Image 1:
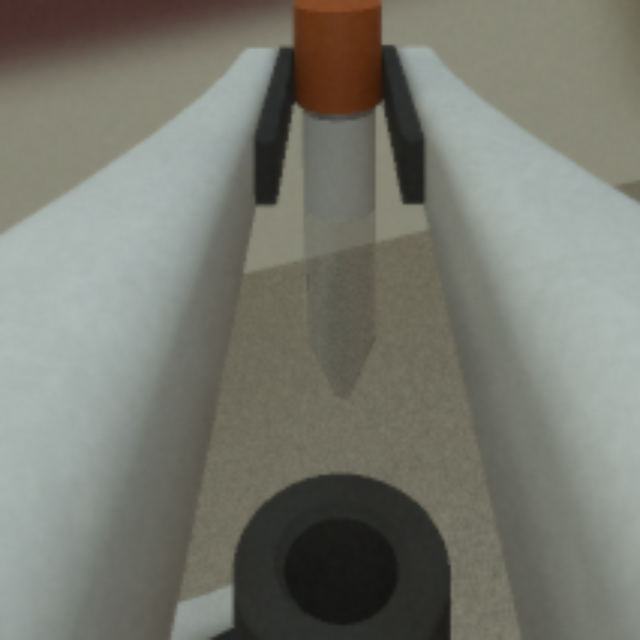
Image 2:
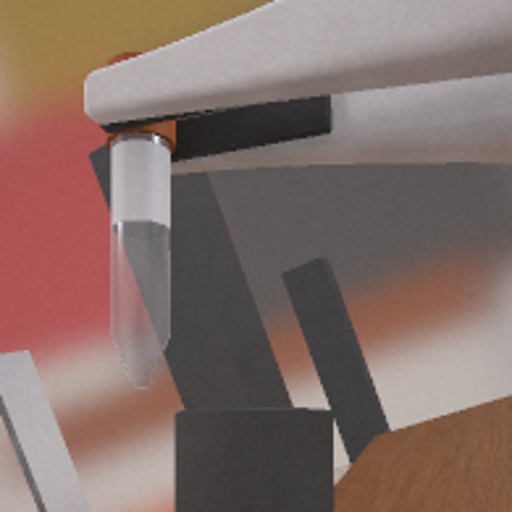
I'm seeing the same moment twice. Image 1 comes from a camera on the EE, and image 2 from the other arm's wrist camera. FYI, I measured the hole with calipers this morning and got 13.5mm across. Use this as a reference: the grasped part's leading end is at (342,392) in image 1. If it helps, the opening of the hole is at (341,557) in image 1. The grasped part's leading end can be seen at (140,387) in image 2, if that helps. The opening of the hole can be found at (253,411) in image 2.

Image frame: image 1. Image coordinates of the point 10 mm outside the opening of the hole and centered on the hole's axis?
(340,478)

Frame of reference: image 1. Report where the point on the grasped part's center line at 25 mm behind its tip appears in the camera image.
(339,226)

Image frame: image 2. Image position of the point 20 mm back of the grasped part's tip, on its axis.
(140,275)

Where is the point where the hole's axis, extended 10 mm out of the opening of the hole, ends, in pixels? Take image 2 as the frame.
(253,351)

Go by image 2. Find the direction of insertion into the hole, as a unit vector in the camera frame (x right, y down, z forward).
[0.01, 1.00, -0.06]

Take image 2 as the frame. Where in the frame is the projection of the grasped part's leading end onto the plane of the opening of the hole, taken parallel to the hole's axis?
(140,415)

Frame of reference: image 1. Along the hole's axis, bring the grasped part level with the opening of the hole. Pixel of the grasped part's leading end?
(342,424)

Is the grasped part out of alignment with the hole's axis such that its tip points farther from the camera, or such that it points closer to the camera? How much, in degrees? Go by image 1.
0°

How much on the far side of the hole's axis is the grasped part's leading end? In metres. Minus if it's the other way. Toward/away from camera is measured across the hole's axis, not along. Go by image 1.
0.0213

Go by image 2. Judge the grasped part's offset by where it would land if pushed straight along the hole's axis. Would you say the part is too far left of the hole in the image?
Yes

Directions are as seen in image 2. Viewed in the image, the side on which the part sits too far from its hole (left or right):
Left
